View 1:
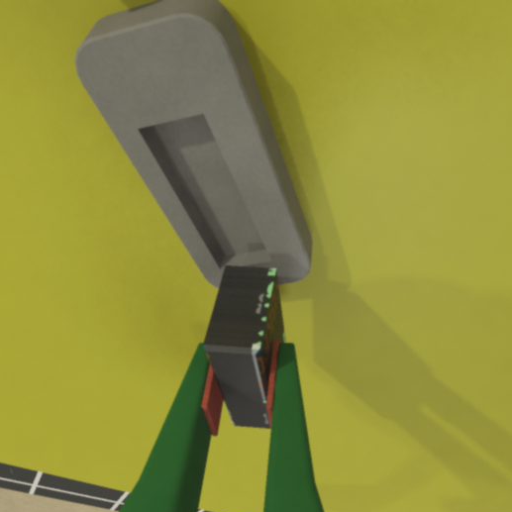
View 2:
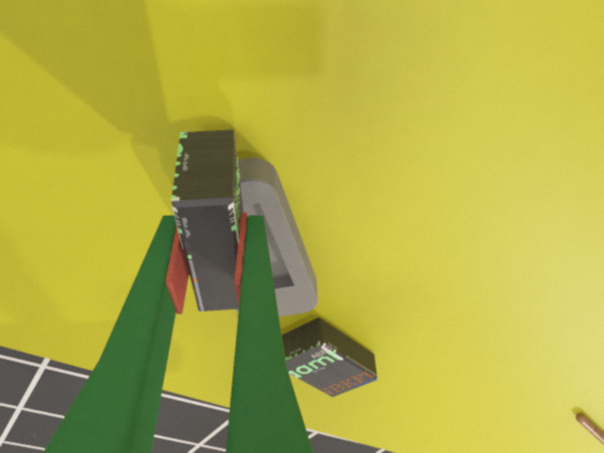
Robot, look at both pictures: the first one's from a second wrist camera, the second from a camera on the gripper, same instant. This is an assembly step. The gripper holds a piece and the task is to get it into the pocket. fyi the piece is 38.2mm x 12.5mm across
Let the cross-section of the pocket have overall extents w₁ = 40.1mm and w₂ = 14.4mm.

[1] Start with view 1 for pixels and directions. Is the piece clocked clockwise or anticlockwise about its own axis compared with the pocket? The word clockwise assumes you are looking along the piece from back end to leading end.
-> Clockwise
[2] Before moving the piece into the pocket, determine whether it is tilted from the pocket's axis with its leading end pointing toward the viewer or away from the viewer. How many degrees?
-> Toward, 2 degrees
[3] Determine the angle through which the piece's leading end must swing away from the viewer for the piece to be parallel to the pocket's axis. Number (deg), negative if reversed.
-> 2
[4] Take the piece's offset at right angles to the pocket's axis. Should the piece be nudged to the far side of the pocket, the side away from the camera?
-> No
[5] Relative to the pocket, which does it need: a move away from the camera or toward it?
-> toward
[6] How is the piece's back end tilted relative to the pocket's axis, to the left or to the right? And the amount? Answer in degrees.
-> Left, 3 degrees
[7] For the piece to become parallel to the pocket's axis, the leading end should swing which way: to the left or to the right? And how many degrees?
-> Left, 3 degrees
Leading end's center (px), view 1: (260, 313)
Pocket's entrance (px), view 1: (212, 203)
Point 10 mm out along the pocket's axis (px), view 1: (205, 232)
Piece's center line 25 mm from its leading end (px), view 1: (244, 392)
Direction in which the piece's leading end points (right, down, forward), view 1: [0.09, -0.82, 0.56]
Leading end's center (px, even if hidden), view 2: (217, 189)
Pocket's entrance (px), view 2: (256, 252)
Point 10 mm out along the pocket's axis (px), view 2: (255, 277)
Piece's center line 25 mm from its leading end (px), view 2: (213, 261)
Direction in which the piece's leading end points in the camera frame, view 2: [-0.08, -0.72, 0.69]
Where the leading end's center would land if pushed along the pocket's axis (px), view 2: (219, 174)
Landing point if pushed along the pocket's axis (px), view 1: (263, 298)
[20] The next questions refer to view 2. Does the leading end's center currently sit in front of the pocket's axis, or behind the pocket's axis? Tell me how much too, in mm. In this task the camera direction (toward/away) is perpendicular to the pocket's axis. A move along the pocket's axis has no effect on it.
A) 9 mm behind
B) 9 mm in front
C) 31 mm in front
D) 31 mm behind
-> C
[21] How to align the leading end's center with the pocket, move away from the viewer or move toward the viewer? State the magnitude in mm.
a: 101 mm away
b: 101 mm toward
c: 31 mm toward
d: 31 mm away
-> d
